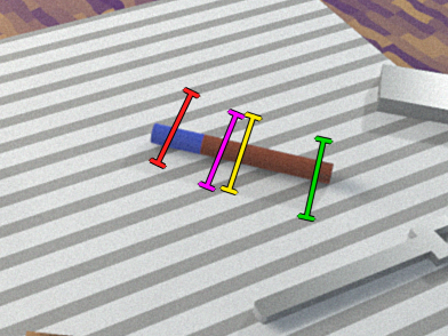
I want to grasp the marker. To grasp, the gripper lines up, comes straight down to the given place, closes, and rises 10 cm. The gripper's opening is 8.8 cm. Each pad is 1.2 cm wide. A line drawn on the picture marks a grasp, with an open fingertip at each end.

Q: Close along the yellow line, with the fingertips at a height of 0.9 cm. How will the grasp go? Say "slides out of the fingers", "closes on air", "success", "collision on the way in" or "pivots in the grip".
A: success
